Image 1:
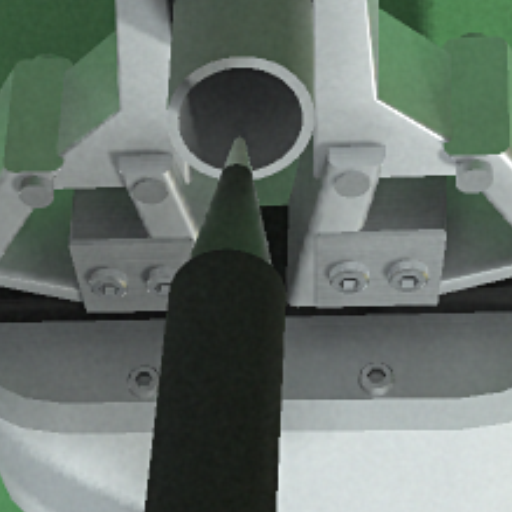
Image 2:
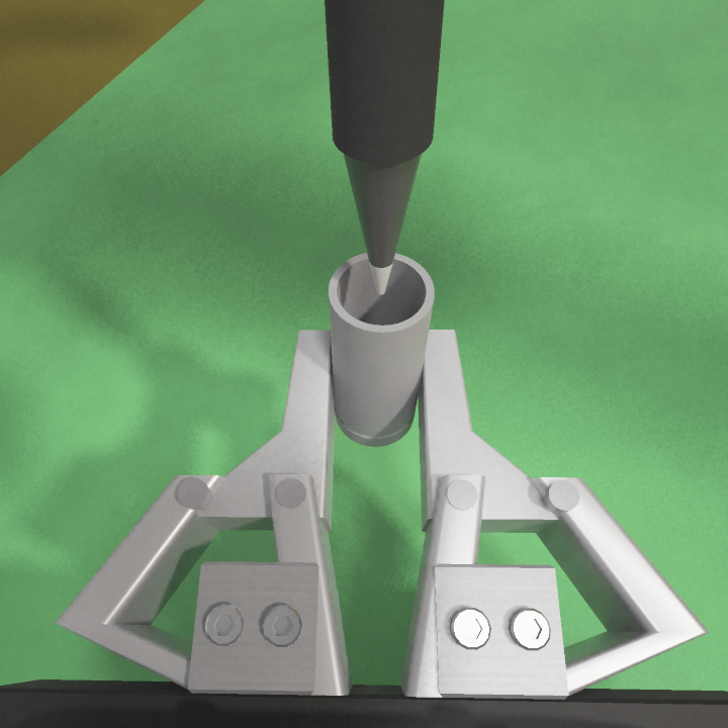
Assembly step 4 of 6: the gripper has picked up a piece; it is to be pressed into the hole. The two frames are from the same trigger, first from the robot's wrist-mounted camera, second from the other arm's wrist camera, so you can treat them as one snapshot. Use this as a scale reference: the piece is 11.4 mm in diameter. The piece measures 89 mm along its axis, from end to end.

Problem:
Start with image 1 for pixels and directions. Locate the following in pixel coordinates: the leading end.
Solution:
(239, 142)

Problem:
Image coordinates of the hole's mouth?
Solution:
(240, 121)

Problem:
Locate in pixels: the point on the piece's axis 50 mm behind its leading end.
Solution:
(211, 494)

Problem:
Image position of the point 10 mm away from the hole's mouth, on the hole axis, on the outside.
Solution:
(238, 187)

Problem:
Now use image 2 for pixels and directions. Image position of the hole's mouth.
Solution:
(381, 289)

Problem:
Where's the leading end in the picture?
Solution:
(380, 291)

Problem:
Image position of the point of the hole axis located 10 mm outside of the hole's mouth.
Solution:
(384, 240)

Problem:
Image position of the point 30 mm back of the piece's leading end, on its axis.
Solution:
(383, 87)

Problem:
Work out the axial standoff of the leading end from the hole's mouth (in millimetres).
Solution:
1.3 mm

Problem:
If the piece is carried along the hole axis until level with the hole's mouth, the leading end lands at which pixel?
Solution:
(380, 297)

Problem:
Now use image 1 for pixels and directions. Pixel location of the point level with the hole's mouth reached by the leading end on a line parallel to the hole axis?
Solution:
(239, 133)

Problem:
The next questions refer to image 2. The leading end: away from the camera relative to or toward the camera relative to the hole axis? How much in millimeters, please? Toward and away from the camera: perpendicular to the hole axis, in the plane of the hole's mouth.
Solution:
Toward, 1.5 mm

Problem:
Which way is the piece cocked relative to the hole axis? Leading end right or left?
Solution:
Right

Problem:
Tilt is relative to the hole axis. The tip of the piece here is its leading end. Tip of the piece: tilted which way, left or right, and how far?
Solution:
1.7° to the right

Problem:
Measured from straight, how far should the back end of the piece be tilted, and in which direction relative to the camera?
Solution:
4.9°, toward the camera

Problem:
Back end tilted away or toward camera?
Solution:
away

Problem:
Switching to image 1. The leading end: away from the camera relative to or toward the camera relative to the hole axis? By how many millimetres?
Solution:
Away, 1.5 mm

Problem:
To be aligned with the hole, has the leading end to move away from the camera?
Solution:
No
